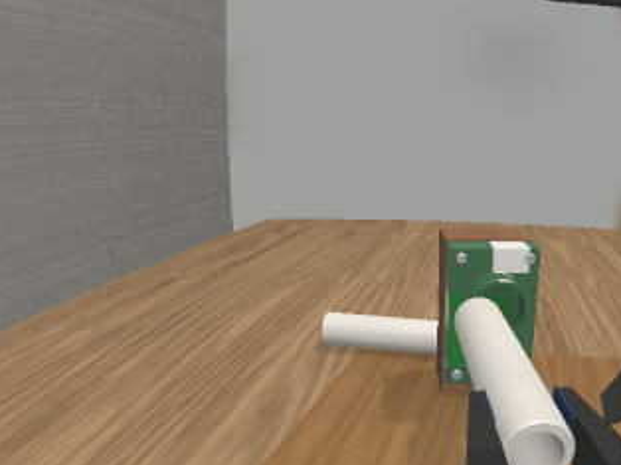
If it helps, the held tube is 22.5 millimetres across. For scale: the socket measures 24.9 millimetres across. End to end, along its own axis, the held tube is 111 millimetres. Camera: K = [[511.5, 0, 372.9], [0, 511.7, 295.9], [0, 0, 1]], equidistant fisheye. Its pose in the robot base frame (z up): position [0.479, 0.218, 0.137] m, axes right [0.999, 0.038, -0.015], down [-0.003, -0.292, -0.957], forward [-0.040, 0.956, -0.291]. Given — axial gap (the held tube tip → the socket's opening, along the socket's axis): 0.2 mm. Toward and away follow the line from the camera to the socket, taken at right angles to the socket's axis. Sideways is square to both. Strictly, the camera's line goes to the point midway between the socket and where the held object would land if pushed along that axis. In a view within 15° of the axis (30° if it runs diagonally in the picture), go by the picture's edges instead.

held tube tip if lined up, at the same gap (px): [499, 309]
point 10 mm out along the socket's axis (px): [504, 316]
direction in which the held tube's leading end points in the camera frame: [0.04, -0.29, 0.96]

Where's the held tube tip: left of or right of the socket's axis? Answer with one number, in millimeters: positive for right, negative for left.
-11.6

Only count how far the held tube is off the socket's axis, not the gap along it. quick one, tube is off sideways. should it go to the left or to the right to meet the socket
to the right
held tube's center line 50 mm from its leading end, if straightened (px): [497, 364]

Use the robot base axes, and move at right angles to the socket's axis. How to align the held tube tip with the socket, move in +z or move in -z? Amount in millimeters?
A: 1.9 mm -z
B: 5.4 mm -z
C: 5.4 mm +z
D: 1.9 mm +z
C
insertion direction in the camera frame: [0.04, -0.29, 0.96]
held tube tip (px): [477, 320]
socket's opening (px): [499, 309]

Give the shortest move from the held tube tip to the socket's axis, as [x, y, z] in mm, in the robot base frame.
[10.3, 0.0, 5.4]
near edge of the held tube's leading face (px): [467, 300]

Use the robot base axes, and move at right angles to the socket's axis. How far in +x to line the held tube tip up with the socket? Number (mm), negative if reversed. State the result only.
10.3

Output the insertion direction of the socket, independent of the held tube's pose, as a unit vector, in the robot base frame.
[0.00, 1.00, 0.00]
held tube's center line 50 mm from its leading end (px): [497, 364]
